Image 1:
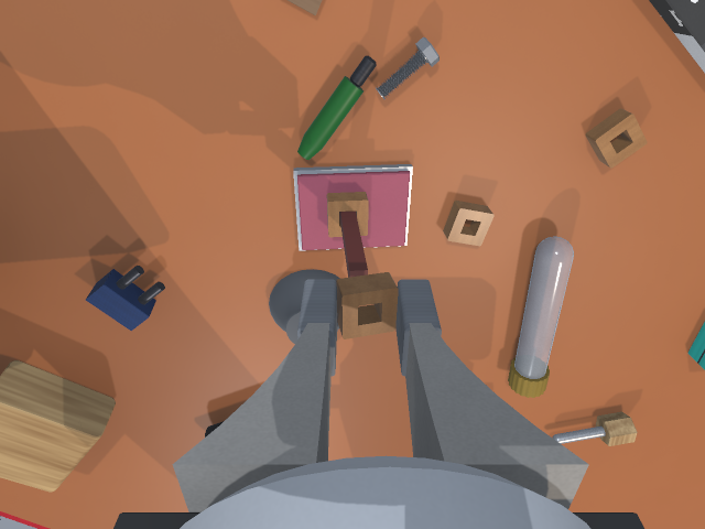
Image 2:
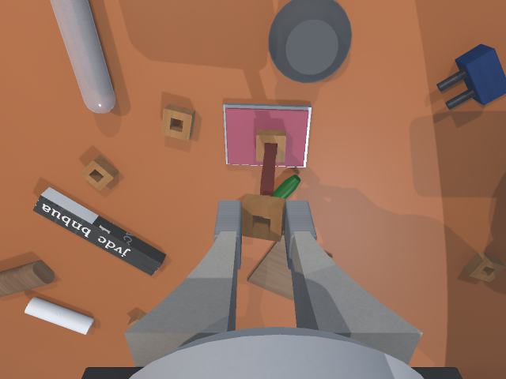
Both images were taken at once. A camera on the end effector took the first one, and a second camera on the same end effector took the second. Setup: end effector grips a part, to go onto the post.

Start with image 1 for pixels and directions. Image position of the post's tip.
[358, 278]
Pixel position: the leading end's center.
[362, 296]
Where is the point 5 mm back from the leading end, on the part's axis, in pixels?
[366, 306]
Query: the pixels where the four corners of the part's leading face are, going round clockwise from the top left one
[335, 278], [389, 271], [387, 313], [336, 321]
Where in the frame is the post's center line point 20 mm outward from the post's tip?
[365, 315]
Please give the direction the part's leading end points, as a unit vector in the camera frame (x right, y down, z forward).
[-0.23, -0.53, 0.82]
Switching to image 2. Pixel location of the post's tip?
[267, 189]
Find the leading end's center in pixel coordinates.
[265, 211]
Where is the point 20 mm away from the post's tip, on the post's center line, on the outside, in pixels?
[264, 215]
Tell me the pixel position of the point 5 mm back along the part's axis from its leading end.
[263, 218]
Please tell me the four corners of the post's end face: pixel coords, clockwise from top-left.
[260, 183], [273, 184], [273, 195], [260, 195]
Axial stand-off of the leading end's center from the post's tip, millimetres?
13.8 mm
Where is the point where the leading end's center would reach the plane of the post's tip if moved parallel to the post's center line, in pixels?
[267, 194]
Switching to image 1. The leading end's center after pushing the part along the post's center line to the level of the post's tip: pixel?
[358, 272]
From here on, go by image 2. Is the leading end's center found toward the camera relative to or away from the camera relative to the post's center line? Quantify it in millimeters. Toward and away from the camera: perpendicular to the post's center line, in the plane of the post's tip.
away, 2.4 mm
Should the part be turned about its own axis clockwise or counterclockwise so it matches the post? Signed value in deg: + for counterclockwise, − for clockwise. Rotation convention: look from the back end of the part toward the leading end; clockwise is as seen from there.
0
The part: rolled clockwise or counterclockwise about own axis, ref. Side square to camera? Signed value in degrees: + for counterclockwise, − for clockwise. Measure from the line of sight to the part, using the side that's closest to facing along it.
14
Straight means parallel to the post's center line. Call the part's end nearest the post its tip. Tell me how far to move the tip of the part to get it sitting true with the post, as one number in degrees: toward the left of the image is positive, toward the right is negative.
8°
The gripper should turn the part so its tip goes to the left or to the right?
So the tip goes to the left.
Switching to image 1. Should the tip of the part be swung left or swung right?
It should be swung right.
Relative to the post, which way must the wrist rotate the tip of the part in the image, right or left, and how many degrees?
Right, 8 degrees
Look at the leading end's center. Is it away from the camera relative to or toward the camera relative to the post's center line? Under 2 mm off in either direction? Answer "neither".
toward
